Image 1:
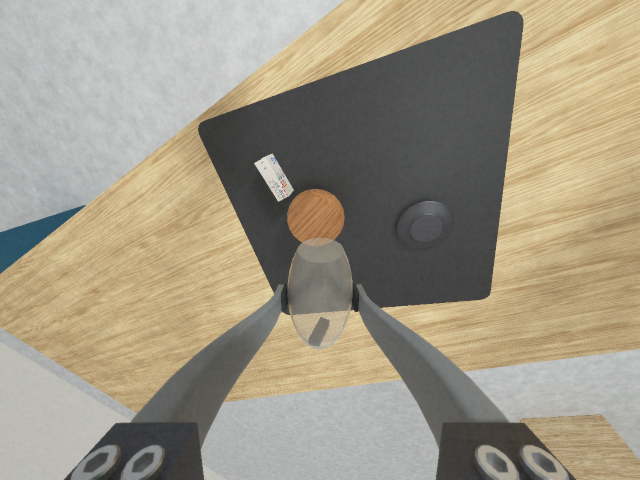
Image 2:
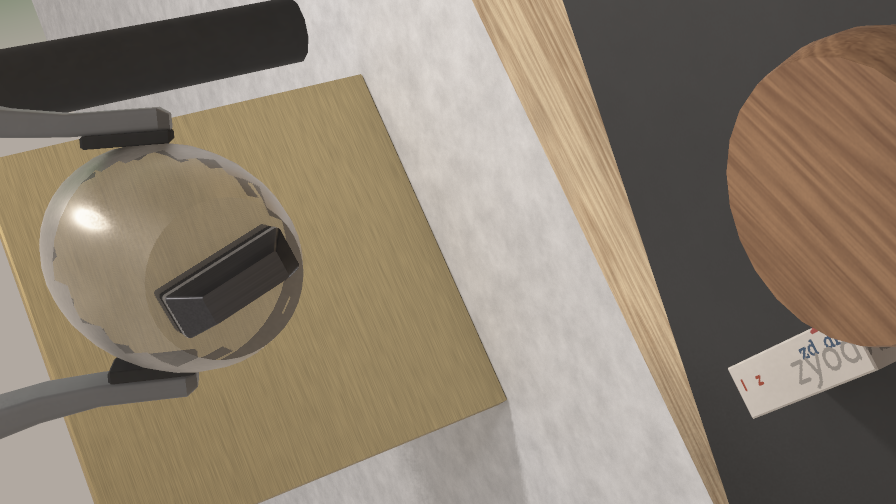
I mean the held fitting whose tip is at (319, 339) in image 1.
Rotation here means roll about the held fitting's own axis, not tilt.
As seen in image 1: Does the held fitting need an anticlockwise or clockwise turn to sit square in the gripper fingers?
Anticlockwise
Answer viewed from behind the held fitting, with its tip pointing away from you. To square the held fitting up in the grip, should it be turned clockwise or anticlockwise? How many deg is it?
Anticlockwise, 24 deg
